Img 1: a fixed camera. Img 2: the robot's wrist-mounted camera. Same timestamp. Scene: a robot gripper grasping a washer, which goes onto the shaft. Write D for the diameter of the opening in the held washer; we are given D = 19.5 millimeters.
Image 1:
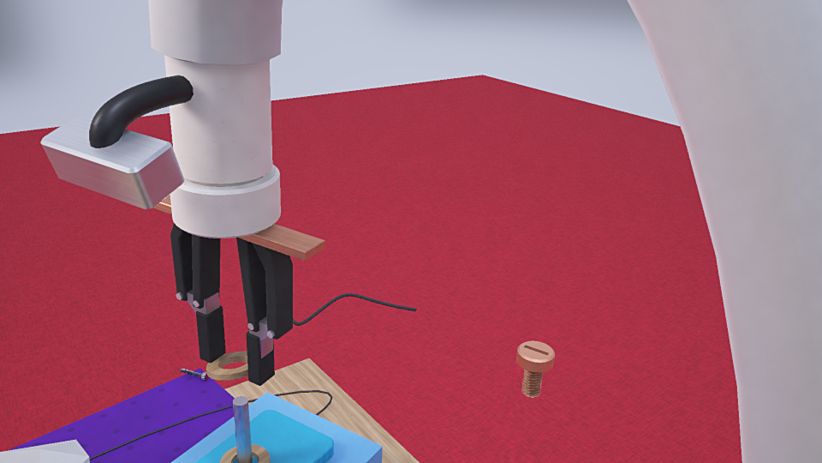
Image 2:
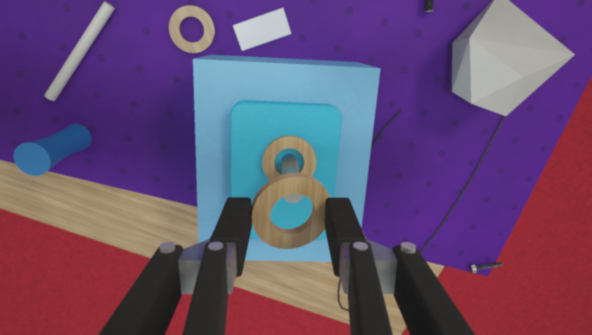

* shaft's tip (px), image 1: (240, 400)
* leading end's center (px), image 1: (234, 368)
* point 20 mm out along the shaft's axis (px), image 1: (238, 376)
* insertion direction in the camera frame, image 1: [-0.04, 0.91, 0.40]
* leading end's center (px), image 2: (290, 209)
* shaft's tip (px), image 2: (293, 194)
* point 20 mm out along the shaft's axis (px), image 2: (295, 210)
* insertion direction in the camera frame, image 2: [-0.05, -0.31, 0.95]
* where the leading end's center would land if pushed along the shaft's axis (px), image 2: (288, 183)
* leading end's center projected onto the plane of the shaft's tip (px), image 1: (237, 406)
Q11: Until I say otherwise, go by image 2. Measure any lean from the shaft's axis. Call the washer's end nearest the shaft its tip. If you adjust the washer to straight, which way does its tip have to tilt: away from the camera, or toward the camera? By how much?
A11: Away from the camera, 6.0 degrees
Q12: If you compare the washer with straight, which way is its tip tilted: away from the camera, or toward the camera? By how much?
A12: Toward the camera, 6.0 degrees
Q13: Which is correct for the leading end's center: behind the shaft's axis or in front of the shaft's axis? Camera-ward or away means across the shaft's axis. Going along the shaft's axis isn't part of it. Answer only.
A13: in front
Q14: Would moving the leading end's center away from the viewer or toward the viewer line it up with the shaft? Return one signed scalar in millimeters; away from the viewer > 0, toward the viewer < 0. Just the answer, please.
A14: 5.9
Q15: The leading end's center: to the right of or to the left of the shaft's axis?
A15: left
